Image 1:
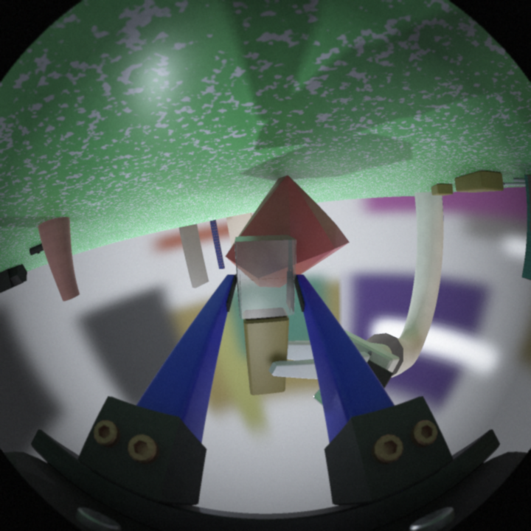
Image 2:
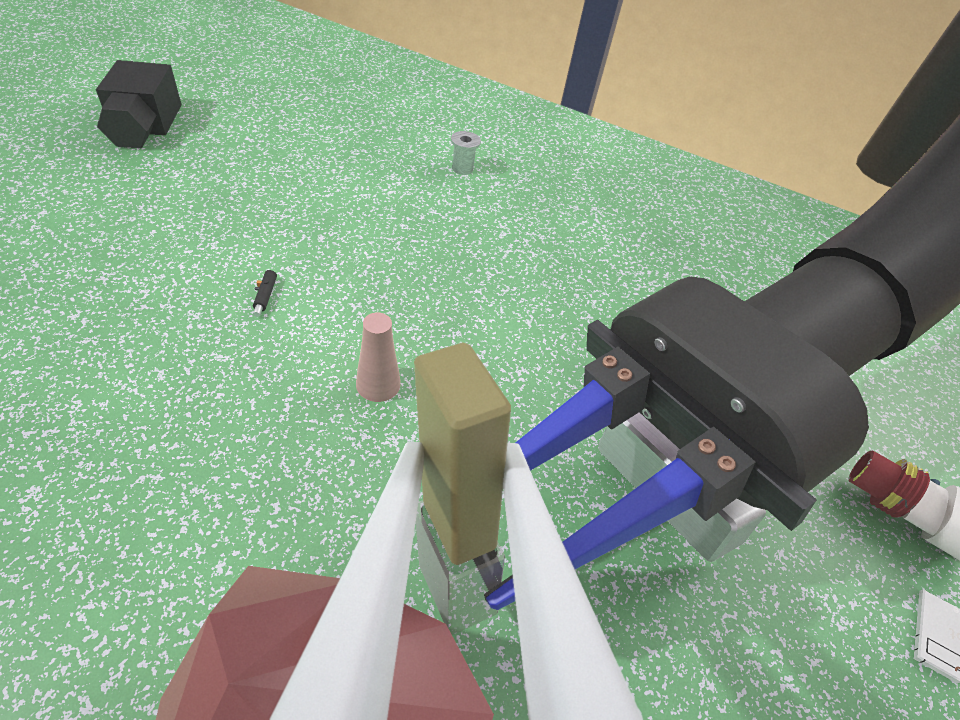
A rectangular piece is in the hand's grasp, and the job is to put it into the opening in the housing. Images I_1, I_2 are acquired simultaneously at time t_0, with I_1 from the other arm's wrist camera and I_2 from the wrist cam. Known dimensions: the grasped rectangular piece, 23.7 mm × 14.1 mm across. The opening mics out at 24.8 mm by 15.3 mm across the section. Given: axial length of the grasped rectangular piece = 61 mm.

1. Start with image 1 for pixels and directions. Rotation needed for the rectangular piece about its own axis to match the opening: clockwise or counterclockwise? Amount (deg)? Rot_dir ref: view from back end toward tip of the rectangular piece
0 degrees

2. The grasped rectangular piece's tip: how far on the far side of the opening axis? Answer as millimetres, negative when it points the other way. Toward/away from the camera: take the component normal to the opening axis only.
0

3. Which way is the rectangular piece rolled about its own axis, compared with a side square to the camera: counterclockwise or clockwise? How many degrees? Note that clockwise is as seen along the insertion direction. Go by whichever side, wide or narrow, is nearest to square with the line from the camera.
7 degrees clockwise

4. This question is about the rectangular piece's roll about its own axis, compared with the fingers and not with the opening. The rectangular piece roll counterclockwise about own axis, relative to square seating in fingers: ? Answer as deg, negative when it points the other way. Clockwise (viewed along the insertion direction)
25
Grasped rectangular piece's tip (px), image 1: (265, 313)
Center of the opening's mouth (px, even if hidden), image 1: (265, 308)
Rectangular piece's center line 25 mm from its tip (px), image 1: (266, 349)
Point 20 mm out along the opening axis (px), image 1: (265, 339)
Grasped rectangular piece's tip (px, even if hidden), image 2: (459, 524)
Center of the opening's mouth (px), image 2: (458, 530)
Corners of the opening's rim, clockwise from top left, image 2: (418, 505), (464, 487), (500, 556), (451, 577)
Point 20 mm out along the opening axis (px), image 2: (458, 491)
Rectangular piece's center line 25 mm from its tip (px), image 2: (459, 474)
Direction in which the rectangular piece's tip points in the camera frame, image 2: [-0.02, 0.71, 0.70]
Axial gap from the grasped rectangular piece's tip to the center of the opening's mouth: 3 mm
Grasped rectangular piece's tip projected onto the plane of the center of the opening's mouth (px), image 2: (459, 529)
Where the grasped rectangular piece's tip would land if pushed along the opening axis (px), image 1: (265, 309)
